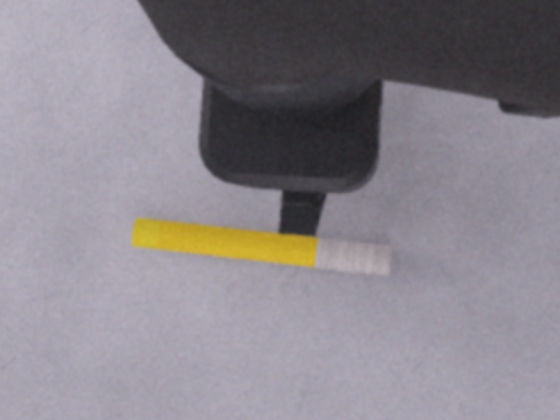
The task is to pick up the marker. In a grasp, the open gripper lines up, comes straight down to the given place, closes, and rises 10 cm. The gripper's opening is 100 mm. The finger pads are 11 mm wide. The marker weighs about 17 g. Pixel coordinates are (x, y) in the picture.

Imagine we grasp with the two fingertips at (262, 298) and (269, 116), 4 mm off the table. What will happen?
It's held firmly, and lifts cleanly.
